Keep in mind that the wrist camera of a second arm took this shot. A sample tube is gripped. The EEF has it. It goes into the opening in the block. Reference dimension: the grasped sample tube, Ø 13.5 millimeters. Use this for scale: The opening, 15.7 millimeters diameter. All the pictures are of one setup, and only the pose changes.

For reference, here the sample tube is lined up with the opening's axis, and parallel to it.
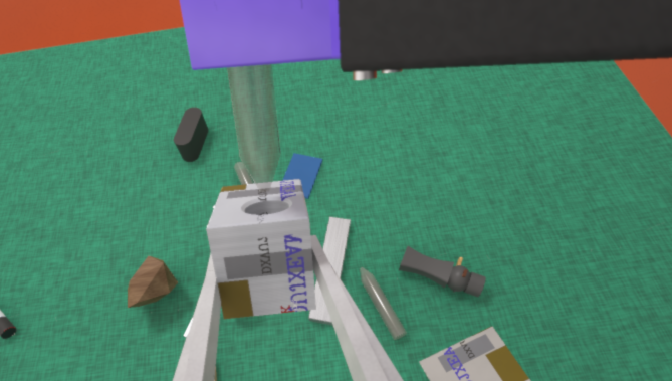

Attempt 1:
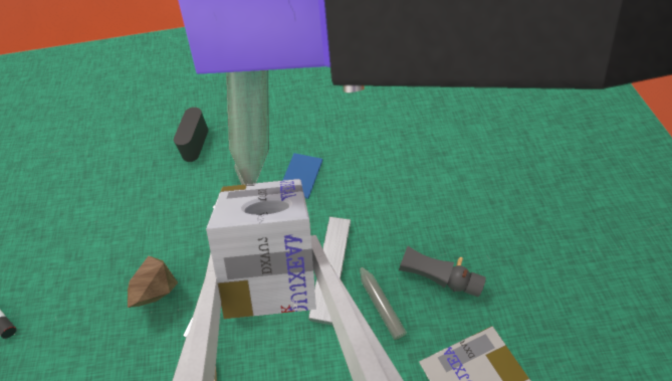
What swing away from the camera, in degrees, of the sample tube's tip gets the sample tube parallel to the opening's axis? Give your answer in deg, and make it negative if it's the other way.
8

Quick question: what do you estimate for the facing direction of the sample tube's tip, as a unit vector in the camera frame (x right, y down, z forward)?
[-0.01, 0.96, 0.26]

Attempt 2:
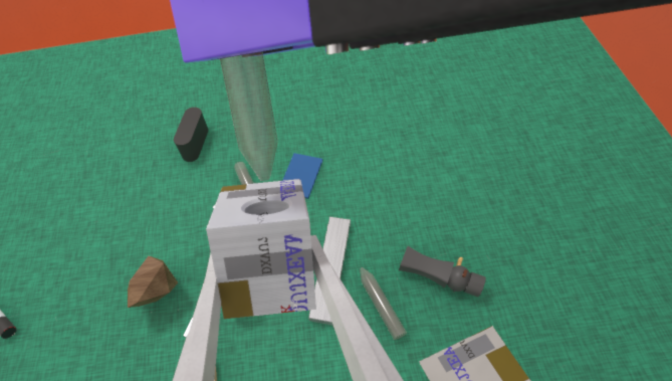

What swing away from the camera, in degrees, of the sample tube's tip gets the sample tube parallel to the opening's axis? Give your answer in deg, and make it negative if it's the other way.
1

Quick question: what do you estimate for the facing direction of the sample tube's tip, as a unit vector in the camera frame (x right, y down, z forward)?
[0.15, 0.91, 0.39]

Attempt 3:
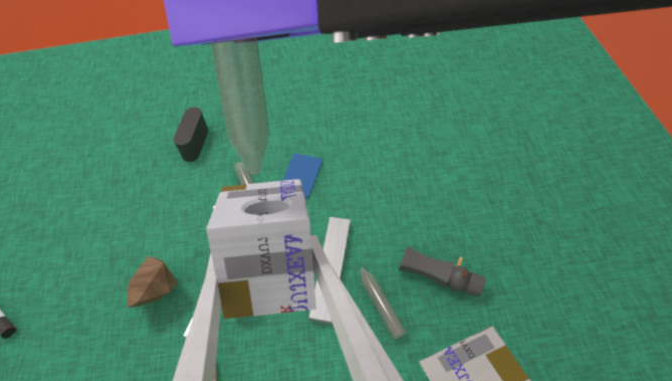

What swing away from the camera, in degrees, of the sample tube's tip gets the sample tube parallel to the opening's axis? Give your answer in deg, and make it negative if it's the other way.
-1

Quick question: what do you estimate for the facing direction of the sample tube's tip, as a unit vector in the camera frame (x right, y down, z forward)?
[0.11, 0.90, 0.42]

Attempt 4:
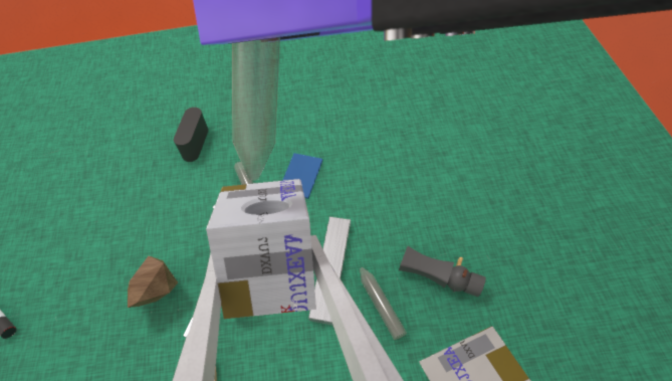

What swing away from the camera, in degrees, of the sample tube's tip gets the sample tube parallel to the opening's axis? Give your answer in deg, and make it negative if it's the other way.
-3

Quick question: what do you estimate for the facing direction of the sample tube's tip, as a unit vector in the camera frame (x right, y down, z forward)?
[-0.07, 0.90, 0.44]

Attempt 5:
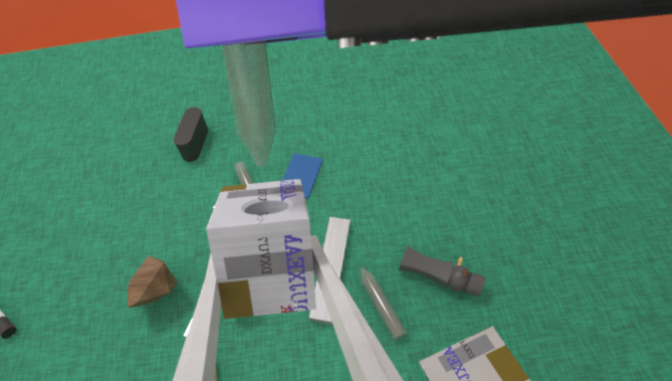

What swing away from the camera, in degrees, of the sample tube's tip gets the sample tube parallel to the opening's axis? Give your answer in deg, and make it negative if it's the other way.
-8

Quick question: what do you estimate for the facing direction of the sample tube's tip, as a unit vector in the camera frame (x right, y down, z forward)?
[0.09, 0.84, 0.54]

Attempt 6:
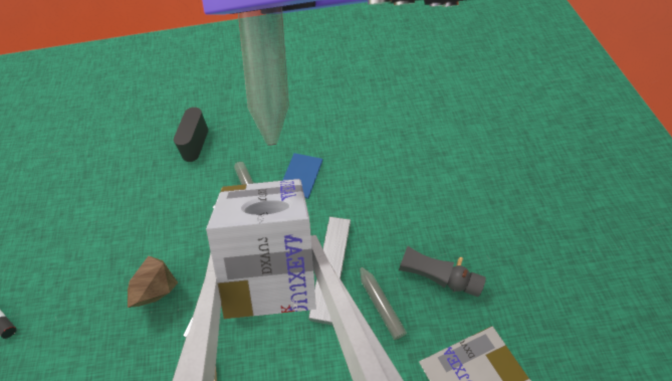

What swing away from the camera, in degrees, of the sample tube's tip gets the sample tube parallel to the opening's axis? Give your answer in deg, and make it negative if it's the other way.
5

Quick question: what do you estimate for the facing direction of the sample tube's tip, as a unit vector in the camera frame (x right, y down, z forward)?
[0.07, 0.94, 0.32]

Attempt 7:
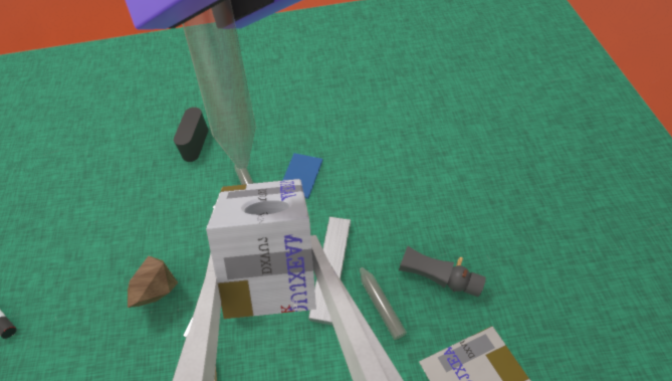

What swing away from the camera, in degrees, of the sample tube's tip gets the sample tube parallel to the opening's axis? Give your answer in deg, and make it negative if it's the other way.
-9

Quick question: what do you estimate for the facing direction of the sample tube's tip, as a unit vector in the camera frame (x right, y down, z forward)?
[0.14, 0.82, 0.56]
